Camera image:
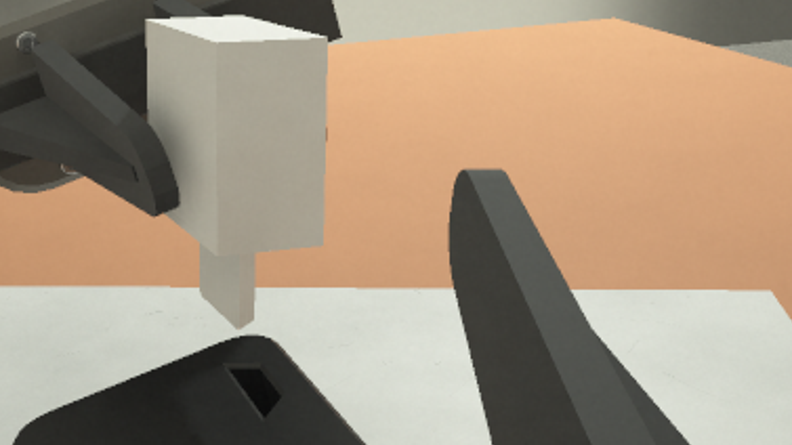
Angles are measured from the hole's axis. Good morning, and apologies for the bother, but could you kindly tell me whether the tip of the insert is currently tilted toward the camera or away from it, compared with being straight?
Toward

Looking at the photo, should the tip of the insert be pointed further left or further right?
It should be pointed further right.

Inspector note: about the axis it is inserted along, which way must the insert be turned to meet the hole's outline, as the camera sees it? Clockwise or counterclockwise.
clockwise

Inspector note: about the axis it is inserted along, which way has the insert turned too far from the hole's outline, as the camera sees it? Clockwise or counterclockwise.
counterclockwise

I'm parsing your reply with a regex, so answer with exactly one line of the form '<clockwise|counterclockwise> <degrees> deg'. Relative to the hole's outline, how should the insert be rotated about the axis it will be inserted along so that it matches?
clockwise 4 deg

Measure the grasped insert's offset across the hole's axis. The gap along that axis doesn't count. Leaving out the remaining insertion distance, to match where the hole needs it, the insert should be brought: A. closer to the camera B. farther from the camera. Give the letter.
A

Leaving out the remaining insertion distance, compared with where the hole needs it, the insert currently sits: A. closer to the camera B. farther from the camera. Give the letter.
B

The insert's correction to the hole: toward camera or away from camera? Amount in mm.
Toward camera, 3.1 mm.
